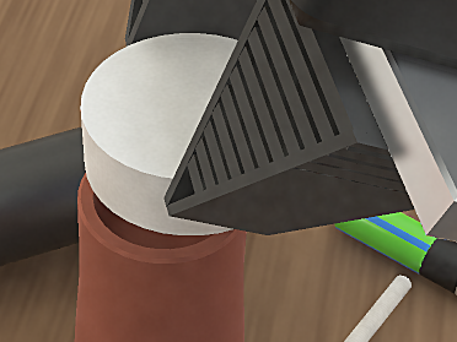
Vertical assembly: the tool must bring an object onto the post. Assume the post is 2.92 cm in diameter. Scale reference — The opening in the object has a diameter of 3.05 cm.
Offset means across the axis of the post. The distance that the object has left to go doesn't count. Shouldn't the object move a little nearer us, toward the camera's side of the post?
No
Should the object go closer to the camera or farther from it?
Farther
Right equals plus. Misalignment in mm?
4.2 mm
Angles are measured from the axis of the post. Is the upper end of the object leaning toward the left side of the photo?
Yes
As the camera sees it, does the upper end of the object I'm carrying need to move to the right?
Yes
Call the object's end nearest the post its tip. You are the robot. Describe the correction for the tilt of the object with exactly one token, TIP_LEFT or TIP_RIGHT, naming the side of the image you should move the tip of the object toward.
TIP_LEFT
